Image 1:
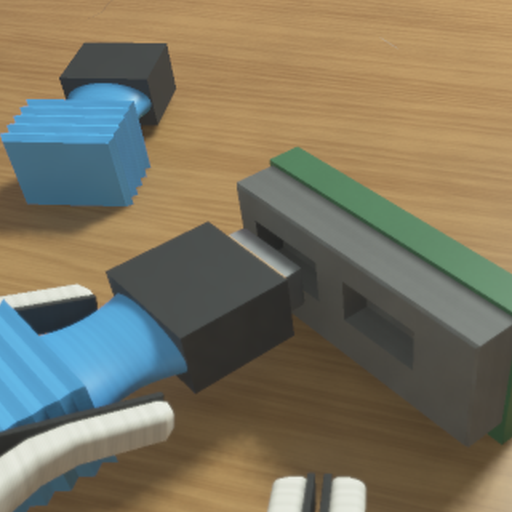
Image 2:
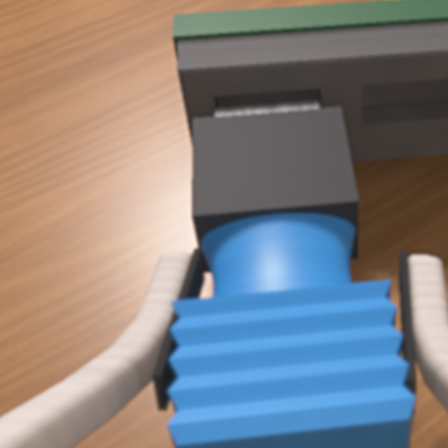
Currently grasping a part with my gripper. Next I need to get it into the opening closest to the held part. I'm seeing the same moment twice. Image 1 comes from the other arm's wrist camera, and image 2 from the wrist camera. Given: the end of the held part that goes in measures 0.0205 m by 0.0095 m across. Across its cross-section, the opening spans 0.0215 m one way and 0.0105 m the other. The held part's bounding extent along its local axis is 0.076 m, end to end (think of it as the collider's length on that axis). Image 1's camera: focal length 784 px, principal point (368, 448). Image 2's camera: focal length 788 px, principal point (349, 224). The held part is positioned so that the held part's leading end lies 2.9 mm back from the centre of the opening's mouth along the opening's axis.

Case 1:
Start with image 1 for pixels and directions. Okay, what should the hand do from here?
It's lined up and straight, so guide it straight in.
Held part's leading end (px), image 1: (275, 264)
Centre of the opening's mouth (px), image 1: (286, 260)
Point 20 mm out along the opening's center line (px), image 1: (213, 300)
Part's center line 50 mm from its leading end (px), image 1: (73, 373)
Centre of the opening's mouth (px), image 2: (269, 112)
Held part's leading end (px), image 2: (268, 121)
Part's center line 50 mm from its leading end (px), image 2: (285, 318)
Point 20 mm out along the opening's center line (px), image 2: (275, 178)
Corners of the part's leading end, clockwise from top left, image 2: (217, 107), (315, 99), (316, 134), (222, 142)
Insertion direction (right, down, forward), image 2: [-0.13, -0.72, 0.68]
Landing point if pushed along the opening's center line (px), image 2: (267, 112)
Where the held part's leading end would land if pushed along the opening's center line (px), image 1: (285, 259)
